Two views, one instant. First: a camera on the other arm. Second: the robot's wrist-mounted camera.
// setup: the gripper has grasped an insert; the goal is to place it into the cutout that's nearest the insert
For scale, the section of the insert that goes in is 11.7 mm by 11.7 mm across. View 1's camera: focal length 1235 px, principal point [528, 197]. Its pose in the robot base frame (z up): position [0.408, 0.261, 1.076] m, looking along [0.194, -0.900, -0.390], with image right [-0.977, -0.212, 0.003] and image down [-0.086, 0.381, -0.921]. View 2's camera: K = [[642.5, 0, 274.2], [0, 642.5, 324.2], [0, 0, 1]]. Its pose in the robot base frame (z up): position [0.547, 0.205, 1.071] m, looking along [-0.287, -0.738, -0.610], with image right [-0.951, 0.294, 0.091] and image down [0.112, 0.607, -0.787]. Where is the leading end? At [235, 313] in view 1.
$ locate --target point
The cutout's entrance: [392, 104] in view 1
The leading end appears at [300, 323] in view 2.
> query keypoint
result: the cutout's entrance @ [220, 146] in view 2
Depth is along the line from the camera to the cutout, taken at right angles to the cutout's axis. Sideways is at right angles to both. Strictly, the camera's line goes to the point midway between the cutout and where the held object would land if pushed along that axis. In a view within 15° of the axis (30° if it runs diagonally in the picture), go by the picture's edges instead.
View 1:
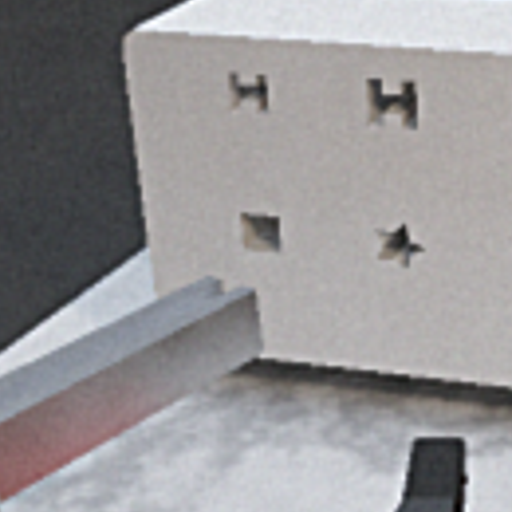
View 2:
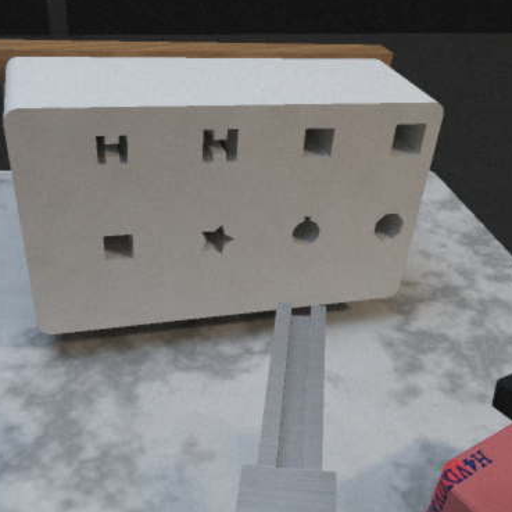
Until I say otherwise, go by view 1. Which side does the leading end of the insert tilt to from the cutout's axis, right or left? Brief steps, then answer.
Leading end at [235, 313]
30 mm back along its center line: [89, 390]
If it were straight, that would be at [149, 407]
The difference has a component of 67.7 px left
At about 6.13 px/mm, that's 67.7 / 6.13 = 11.0 mm
Its tail end leans asin(11.0 / 30) = 22° that way, so its leading end points right
Answer: Right

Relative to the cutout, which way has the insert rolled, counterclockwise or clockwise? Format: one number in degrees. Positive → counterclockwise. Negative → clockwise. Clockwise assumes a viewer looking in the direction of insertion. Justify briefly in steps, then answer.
Across its leading end, its midline runs from [231, 282] to [240, 343]
Matched to the cutout, that would run from [232, 282] to [238, 343]
So it's rolled about 3° counterclockwise
Answer: 3

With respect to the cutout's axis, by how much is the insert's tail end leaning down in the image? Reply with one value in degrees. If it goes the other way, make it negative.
0

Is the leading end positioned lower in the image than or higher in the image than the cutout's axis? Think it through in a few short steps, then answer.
Leading end at [235, 313], cutout at [392, 104]
Gap along the axis ≈ 86.4 mm
Pushed straight in, it lands at [393, 140]
Its miss has a component of 36.6 px down in the image
Scale that way ≈ 4.08 px/mm
Offset = 36.6 / 4.08 = 9.0 mm
Answer: Lower
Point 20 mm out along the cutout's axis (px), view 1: [363, 133]
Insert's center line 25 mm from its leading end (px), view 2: [294, 393]
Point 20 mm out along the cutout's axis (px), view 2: [235, 172]
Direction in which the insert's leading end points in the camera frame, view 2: [0.08, -0.60, 0.79]
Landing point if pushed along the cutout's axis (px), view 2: [219, 171]

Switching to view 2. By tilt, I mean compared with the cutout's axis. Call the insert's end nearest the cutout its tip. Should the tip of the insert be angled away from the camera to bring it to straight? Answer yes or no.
no

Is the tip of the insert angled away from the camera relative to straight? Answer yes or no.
yes
